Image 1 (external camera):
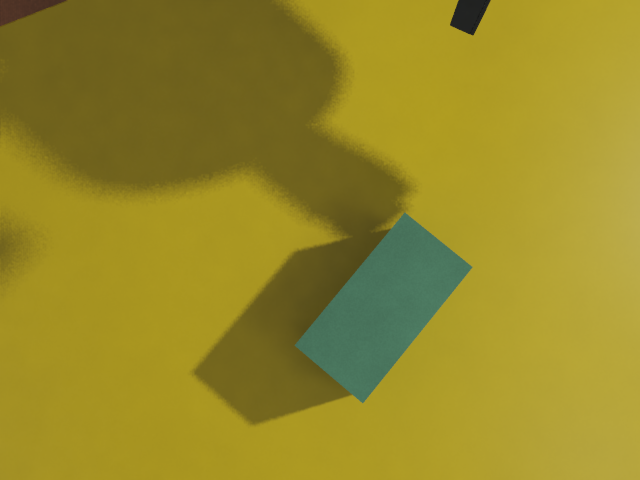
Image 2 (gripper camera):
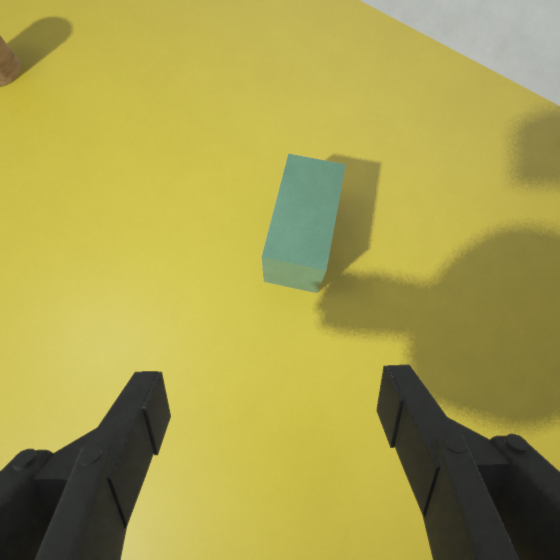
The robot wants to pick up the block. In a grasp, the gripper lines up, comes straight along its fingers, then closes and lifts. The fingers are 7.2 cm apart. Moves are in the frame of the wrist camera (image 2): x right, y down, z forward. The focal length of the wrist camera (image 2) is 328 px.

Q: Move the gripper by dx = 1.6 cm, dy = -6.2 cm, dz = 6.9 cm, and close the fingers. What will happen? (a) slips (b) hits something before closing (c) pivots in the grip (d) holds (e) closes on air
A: d

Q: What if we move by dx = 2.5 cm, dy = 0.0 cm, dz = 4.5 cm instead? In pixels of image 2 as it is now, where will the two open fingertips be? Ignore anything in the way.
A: (253, 360) and (403, 357)

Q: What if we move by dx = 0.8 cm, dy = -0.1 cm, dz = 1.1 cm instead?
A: (199, 381) and (392, 376)

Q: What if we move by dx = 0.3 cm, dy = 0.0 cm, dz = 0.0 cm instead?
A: (175, 394) and (388, 388)

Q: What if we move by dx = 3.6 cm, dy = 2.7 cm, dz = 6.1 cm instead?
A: (276, 405) and (413, 401)

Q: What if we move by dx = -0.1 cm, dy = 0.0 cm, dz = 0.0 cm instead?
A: (163, 394) and (375, 388)
